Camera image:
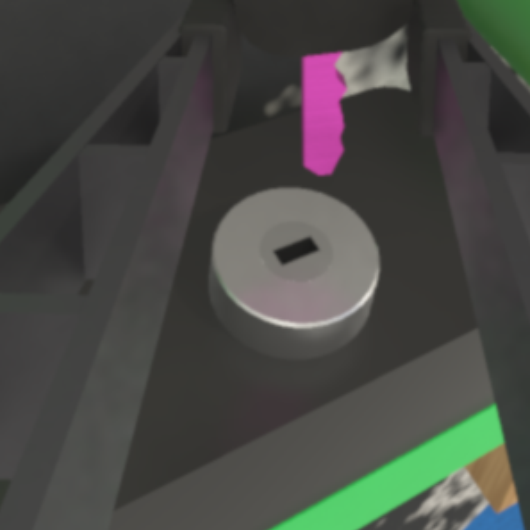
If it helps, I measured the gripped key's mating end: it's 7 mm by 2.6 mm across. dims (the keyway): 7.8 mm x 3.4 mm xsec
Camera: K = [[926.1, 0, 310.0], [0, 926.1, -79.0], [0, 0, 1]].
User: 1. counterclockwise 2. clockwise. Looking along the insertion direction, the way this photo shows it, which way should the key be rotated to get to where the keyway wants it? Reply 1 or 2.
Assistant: 1
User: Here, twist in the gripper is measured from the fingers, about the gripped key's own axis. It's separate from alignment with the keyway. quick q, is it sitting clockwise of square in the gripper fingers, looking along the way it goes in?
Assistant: no
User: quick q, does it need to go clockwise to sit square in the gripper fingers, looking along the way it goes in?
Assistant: yes
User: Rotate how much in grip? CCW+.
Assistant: -10°
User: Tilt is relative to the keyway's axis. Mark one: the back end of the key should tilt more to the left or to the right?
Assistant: right
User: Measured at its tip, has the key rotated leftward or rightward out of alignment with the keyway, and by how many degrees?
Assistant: Rightward, 6°
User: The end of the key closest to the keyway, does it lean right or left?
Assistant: It leans right.
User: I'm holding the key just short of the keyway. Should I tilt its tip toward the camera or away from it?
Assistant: Toward the camera.
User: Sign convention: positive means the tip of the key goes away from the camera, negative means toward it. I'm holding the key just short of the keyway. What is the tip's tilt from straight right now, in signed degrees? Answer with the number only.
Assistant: 9
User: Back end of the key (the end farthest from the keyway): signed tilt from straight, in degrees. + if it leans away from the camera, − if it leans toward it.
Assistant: -9°
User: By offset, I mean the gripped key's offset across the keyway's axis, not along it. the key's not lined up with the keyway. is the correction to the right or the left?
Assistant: to the left
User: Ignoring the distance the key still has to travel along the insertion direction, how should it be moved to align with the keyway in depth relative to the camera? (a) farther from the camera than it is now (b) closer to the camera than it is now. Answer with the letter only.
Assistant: b
